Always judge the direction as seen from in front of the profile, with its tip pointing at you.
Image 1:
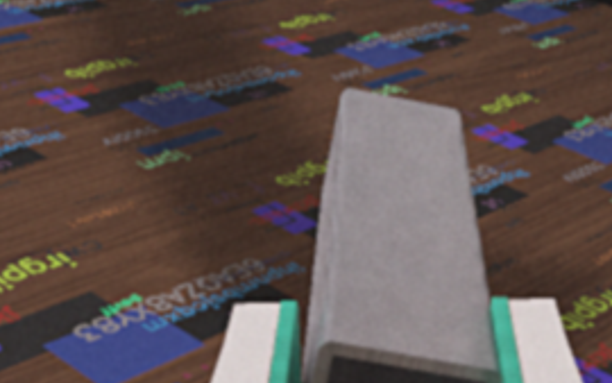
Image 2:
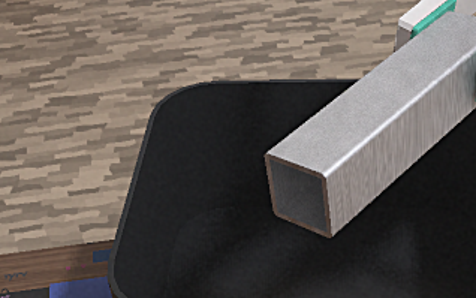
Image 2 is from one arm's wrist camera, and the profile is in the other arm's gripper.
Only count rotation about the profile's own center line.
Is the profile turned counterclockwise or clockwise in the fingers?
Counterclockwise
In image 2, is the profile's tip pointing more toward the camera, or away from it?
Toward
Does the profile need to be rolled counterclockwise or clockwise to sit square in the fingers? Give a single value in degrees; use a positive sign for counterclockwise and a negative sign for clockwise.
-12.7
